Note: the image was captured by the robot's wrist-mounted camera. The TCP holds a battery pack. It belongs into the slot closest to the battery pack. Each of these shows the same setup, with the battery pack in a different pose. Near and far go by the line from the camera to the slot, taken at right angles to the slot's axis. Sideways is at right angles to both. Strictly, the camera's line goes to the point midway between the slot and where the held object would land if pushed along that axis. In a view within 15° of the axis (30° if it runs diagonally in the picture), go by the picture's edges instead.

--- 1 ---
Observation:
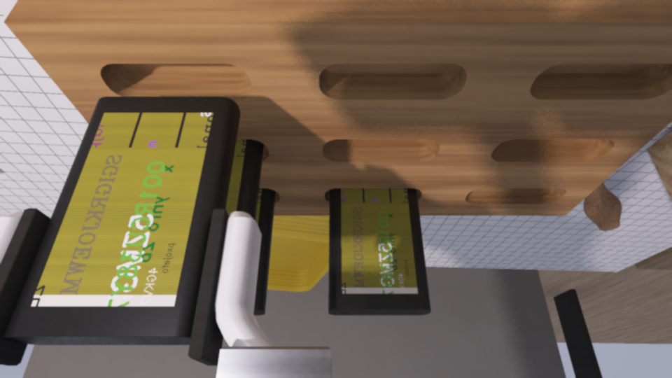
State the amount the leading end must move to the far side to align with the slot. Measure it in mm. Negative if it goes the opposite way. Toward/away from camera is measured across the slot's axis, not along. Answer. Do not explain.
0.0
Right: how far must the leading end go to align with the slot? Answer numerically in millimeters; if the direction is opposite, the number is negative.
0.0
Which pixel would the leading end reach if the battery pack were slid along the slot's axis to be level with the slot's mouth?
(177, 82)
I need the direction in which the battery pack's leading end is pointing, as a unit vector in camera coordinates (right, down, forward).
[0.00, -0.86, 0.50]

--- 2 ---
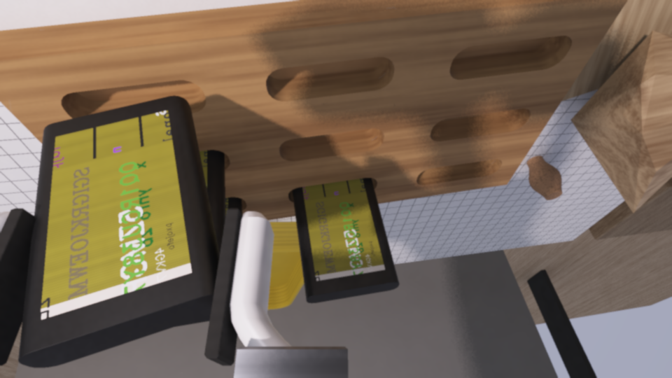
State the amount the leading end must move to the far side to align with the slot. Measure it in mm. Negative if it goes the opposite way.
5.3
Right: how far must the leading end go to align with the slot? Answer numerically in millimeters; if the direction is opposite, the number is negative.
2.8
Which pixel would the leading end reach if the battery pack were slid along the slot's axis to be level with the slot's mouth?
(127, 87)
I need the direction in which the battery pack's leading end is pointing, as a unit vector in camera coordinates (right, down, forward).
[-0.33, -0.77, 0.55]

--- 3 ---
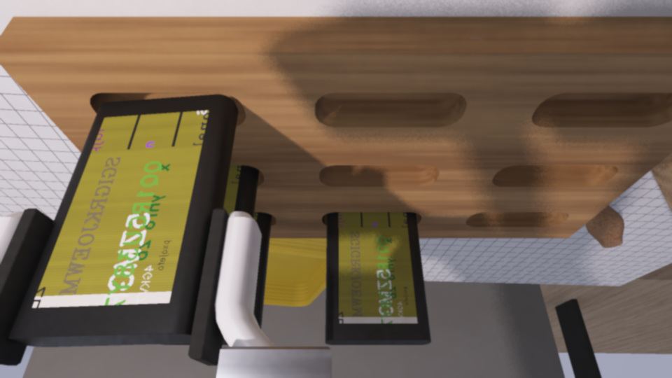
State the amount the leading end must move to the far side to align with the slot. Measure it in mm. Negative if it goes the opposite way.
1.0
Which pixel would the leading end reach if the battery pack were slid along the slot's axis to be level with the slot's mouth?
(170, 108)
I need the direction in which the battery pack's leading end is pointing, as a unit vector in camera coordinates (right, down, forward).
[-0.01, -0.85, 0.52]
